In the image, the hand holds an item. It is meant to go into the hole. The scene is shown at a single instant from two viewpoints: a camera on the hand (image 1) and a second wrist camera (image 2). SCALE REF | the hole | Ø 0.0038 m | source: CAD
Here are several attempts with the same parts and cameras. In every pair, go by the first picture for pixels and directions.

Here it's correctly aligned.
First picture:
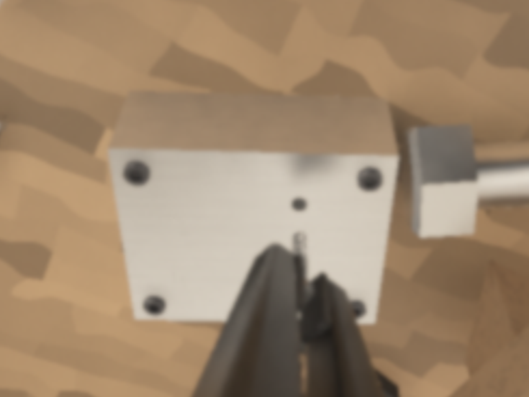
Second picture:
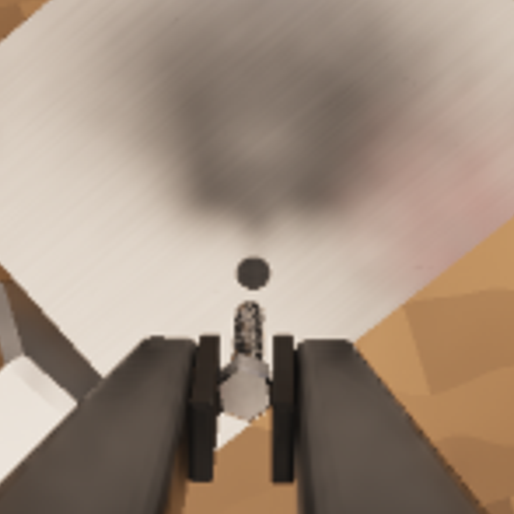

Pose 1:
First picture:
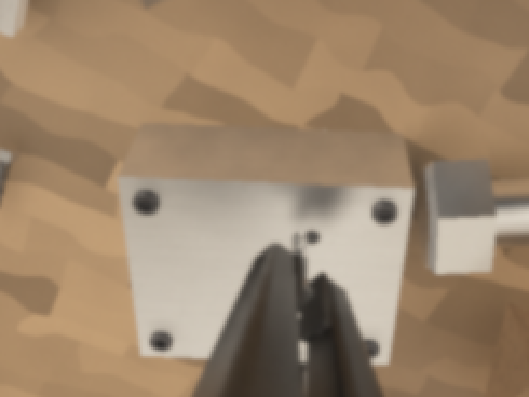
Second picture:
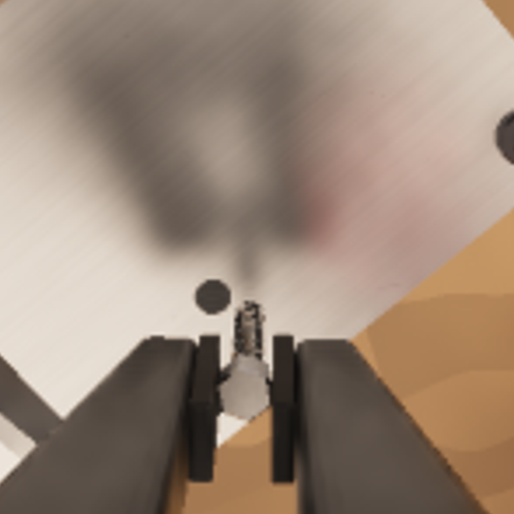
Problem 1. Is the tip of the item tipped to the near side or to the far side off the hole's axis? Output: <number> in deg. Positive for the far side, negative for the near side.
-4
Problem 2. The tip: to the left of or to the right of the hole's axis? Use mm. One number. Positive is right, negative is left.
-3
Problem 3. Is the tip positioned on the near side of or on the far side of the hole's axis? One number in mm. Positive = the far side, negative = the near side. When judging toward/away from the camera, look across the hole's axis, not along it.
-3
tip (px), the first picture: [299, 236]
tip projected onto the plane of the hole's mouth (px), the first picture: [300, 227]

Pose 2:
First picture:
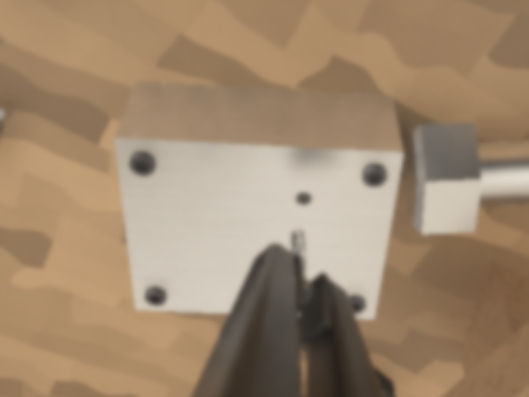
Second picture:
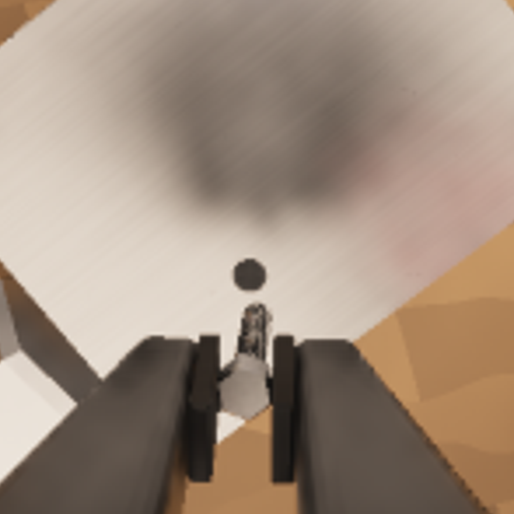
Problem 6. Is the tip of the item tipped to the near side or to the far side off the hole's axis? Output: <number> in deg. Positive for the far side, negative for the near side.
-2
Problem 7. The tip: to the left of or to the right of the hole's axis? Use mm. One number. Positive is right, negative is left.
-1
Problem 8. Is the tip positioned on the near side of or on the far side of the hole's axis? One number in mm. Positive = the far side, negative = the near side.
0
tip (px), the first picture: [297, 234]
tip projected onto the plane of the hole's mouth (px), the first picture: [297, 197]
